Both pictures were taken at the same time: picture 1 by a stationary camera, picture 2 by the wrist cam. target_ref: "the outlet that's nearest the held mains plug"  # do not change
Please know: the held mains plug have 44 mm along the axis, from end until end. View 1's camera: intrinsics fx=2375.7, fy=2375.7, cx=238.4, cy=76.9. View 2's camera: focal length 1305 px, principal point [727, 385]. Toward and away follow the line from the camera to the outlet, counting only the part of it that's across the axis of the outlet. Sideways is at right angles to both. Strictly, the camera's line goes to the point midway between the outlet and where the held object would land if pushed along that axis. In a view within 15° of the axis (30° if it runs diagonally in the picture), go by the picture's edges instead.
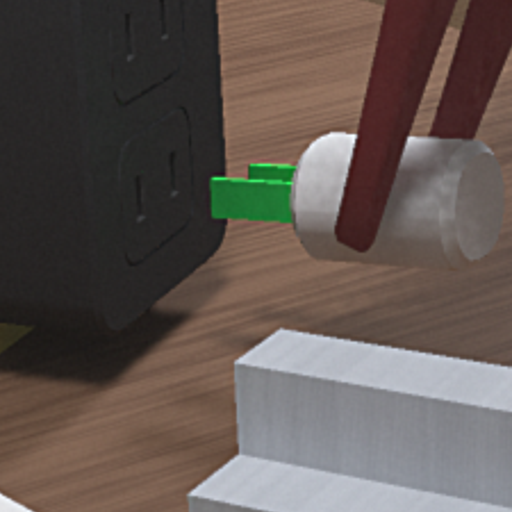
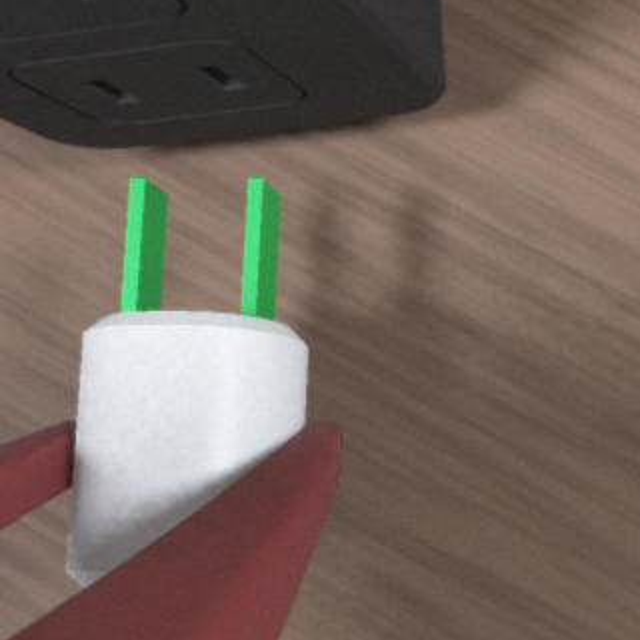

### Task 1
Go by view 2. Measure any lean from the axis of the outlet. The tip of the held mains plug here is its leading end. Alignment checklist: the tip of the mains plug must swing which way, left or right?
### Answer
left
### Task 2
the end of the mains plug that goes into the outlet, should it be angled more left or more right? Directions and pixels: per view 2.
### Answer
left
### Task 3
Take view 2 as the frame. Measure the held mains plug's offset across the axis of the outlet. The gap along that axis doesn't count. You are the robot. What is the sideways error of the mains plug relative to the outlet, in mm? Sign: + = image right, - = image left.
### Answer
+4.0 mm
